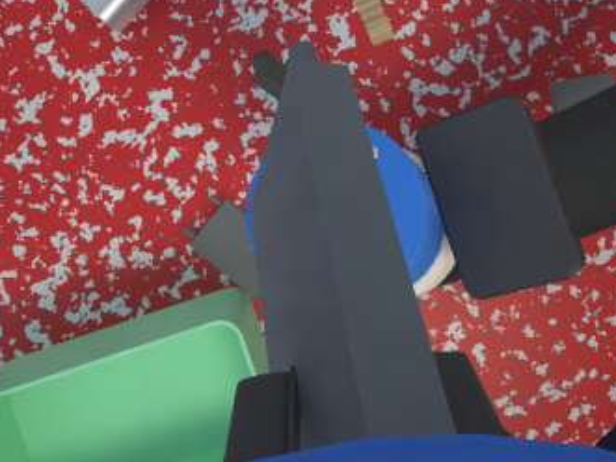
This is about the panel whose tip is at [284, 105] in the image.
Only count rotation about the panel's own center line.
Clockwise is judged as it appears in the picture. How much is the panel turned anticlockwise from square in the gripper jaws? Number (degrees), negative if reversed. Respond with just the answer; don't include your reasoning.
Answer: -19

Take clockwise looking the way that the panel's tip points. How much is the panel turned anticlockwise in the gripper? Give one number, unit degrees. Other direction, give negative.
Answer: -19
